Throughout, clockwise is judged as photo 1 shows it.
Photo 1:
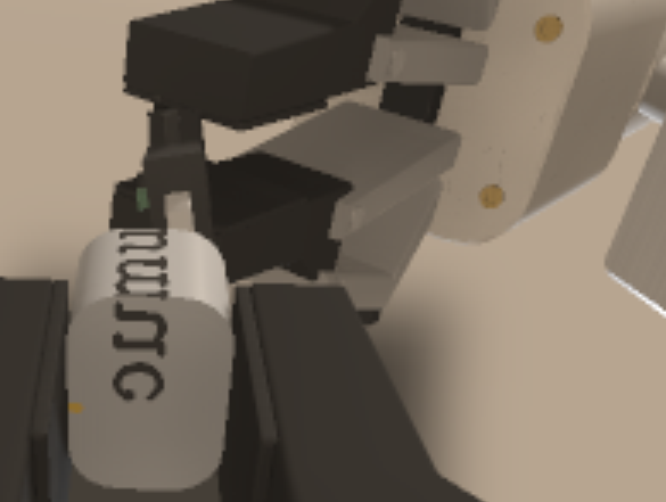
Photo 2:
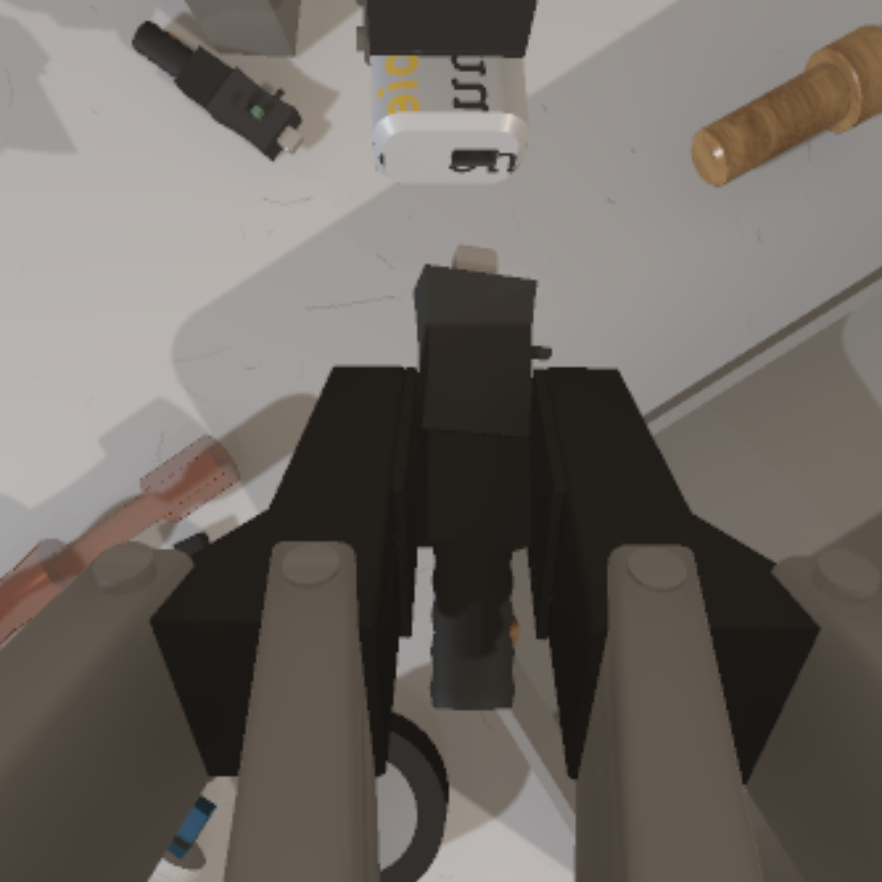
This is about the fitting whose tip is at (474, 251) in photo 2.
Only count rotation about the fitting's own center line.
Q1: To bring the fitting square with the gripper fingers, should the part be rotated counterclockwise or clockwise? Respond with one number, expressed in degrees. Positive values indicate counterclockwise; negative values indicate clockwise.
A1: -15
